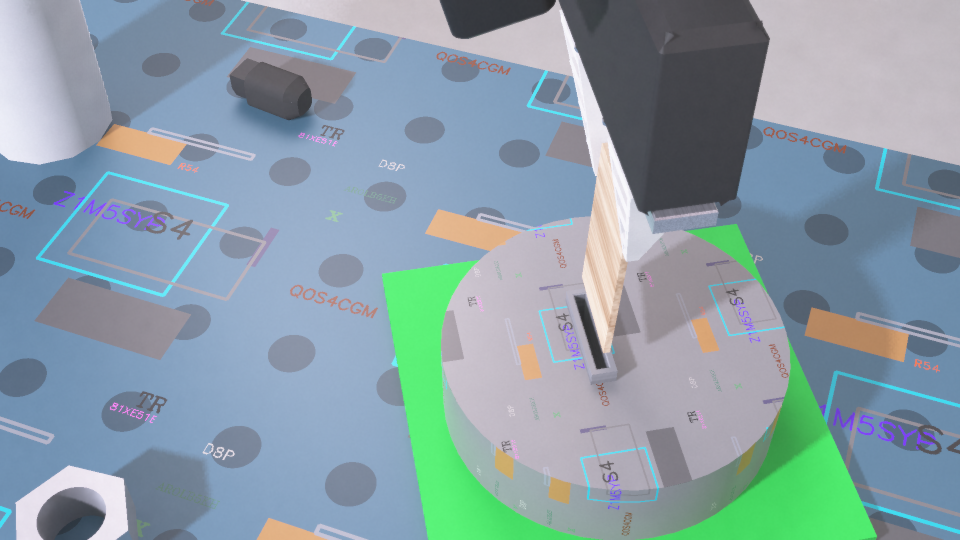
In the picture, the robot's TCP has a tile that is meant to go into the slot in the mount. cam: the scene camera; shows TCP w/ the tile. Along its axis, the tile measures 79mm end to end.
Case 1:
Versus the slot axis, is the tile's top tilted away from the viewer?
No

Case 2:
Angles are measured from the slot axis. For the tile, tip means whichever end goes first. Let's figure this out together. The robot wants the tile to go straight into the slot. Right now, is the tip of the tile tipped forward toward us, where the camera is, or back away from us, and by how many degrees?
Back away from us, 7 degrees.
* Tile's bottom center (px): (595, 314)
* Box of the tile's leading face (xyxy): [581, 276, 609, 353]
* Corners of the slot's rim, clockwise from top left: (573, 294), (585, 293), (609, 366), (596, 368)
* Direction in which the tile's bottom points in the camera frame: [-0.02, 0.56, 0.83]
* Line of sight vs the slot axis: 39 deg
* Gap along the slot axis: 9.2 mm
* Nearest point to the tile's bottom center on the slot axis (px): (592, 314)
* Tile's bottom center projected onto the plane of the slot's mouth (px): (594, 329)
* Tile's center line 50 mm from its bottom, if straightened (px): (605, 220)
